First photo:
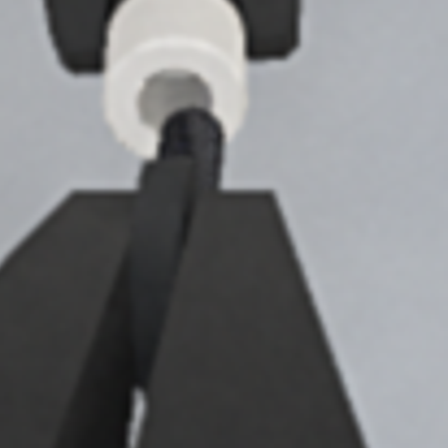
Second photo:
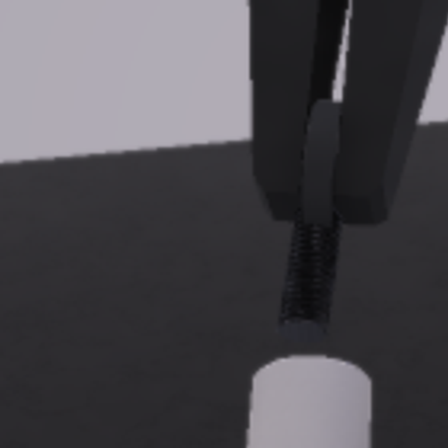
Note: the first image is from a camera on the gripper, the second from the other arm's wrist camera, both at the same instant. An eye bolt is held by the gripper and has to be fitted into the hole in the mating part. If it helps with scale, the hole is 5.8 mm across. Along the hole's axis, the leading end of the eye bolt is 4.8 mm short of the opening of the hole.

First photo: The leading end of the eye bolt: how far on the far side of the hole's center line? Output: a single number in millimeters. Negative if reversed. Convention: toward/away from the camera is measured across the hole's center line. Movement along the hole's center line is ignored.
0
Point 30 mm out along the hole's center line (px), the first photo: (173, 355)
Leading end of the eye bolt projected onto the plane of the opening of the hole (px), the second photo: (298, 379)
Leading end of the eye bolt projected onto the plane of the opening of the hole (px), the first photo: (192, 101)
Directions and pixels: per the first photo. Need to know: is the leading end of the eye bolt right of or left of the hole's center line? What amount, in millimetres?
Right, 1 mm
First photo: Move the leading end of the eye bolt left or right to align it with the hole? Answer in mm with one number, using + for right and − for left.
-1
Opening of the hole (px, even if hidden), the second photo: (312, 379)
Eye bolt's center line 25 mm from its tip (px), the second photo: (334, 119)
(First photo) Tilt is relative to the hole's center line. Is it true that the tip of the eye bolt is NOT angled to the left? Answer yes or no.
yes
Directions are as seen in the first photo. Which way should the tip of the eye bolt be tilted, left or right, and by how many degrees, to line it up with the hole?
Left, 4.6 degrees
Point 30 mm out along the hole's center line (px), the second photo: (328, 119)
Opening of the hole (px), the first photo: (175, 103)
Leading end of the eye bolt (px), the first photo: (192, 134)
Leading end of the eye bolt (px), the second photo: (301, 332)
